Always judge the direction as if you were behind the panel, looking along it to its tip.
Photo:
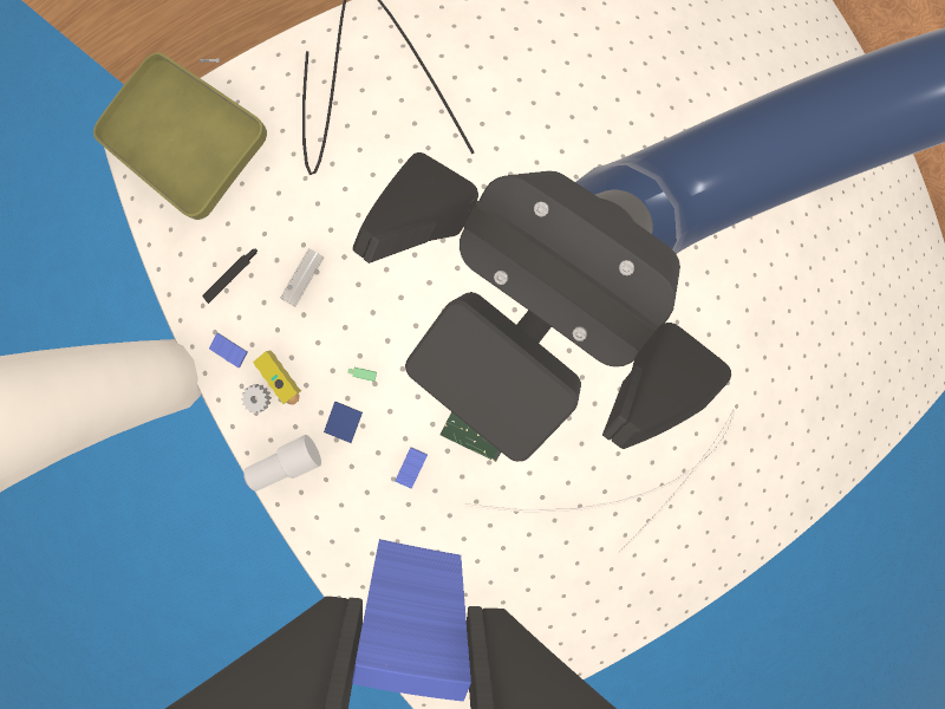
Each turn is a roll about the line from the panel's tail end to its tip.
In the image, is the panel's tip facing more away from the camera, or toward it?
Away

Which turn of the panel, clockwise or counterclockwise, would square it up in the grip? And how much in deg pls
8.4 degrees counterclockwise
